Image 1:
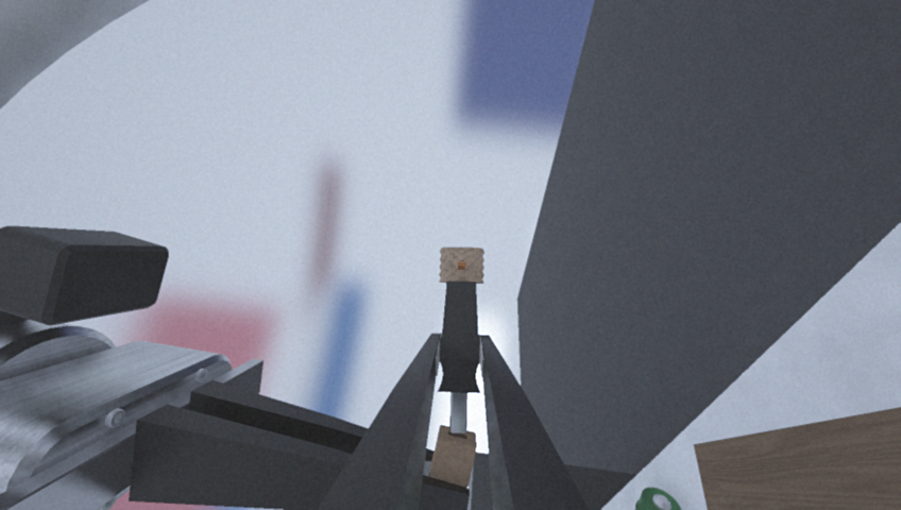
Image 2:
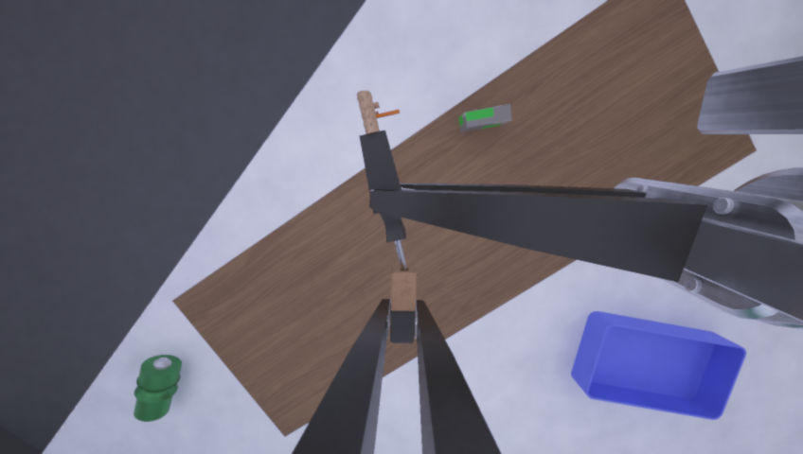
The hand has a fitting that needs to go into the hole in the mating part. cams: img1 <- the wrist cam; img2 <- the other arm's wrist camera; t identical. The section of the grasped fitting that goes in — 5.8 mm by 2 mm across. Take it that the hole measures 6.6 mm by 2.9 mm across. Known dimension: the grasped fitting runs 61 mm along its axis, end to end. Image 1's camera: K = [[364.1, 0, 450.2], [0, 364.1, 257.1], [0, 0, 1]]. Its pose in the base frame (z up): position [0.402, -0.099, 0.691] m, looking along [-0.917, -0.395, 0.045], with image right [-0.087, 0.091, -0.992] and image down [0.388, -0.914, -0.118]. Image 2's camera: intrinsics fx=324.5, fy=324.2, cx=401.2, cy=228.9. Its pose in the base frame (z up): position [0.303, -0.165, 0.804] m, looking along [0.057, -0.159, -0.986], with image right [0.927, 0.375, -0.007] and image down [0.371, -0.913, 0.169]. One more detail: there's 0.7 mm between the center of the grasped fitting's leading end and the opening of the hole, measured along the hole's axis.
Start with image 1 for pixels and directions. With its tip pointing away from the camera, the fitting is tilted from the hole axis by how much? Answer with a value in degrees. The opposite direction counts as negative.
-13
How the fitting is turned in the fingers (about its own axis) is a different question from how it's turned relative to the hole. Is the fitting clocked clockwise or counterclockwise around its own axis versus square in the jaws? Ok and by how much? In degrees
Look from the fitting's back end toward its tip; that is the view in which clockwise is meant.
0°
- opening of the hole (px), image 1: (457, 434)
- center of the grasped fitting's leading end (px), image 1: (458, 432)
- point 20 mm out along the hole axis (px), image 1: (470, 375)
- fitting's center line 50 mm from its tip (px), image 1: (461, 279)
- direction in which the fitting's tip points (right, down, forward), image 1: [-0.03, 0.98, -0.19]
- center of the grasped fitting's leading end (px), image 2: (403, 267)
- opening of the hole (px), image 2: (403, 269)
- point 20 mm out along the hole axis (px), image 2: (405, 215)
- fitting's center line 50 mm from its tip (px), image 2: (372, 129)
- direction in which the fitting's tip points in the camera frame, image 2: [0.21, 0.94, 0.26]
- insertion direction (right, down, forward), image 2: [-0.03, 1.00, 0.08]
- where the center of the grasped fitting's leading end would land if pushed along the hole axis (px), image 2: (403, 269)
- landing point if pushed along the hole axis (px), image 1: (457, 434)
